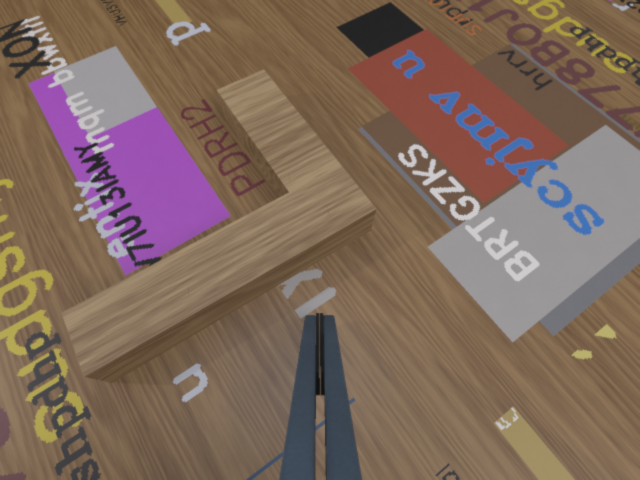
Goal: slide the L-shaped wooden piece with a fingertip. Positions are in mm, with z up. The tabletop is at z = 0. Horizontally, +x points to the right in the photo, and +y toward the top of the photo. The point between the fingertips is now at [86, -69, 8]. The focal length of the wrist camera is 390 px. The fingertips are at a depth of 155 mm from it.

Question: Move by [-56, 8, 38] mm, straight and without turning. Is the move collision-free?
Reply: Yes

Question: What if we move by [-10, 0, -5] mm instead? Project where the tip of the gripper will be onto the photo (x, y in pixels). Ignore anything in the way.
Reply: [296, 326]

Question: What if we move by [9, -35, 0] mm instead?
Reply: [345, 421]

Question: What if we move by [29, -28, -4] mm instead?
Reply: [396, 400]

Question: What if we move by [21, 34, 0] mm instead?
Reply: [368, 245]

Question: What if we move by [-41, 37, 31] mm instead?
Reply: [206, 203]

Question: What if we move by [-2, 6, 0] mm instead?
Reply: [313, 308]
